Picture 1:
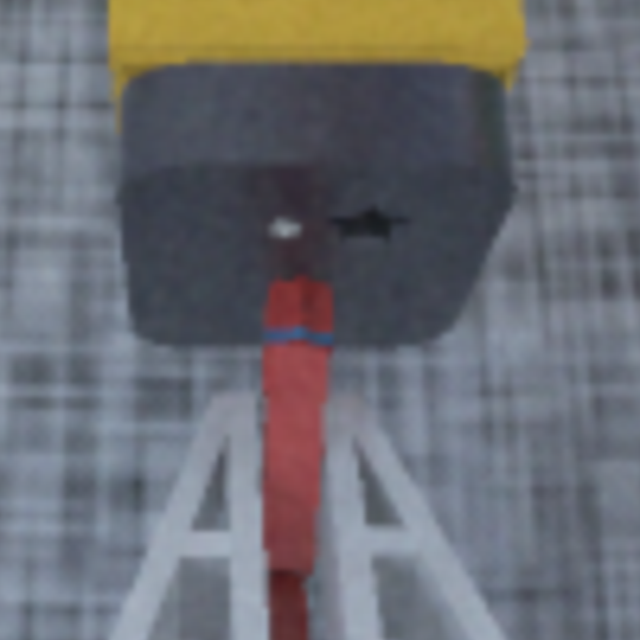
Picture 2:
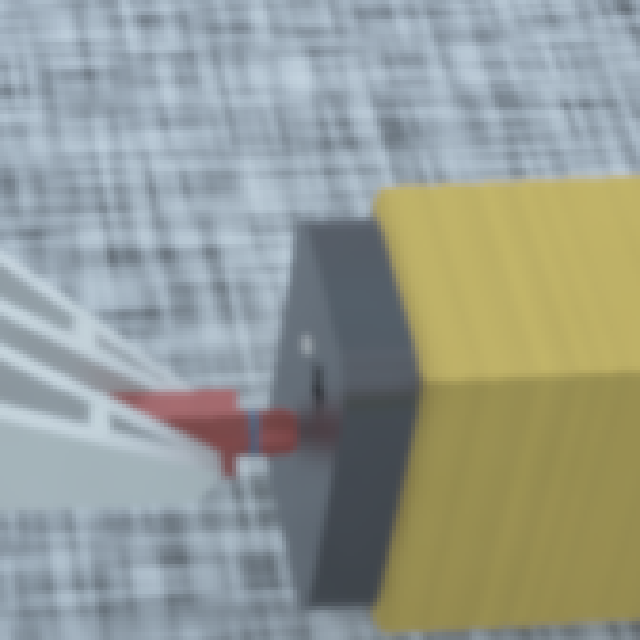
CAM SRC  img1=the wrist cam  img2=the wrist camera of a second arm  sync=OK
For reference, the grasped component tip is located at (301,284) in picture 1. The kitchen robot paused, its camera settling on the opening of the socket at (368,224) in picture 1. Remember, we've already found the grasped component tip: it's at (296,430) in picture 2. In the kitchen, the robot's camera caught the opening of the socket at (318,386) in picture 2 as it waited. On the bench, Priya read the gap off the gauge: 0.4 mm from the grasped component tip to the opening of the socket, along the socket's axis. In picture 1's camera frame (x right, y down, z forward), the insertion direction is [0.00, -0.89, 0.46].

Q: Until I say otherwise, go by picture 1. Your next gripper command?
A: Tilt the grasped component's tail end 5.1 degrees right and 3.8 degrees to the near side, pivoting on its tip. Move the grasped component 5.4 mm right and 10.6 mm to the near side. Then slide it straight in.
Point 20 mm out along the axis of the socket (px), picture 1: (380,490)
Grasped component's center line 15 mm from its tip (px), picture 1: (289,468)
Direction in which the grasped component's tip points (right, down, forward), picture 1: [0.08, -0.92, 0.39]
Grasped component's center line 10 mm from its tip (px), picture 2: (204,434)
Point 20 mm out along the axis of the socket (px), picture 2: (130,395)
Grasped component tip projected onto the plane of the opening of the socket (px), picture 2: (299,430)
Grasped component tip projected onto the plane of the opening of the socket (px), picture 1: (301,279)
